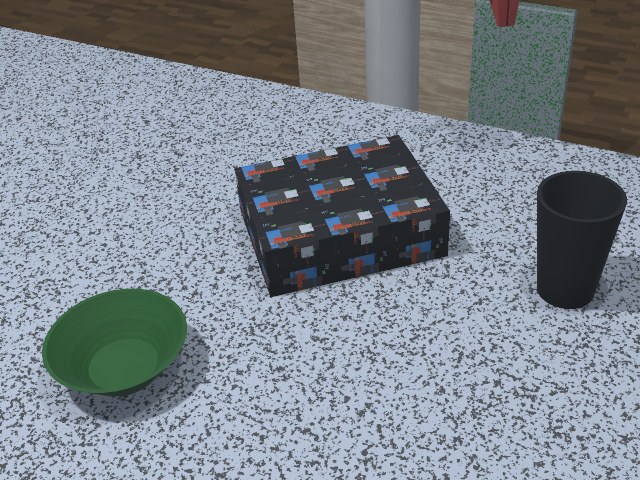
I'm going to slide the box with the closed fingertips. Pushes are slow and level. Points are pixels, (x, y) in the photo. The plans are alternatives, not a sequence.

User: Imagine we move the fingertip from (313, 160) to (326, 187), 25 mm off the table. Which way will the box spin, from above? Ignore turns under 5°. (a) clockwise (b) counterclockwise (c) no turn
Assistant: c

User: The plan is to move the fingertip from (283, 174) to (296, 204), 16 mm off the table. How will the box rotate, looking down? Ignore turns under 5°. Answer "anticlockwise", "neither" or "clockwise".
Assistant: anticlockwise

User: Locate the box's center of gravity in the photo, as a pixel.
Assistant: (338, 211)
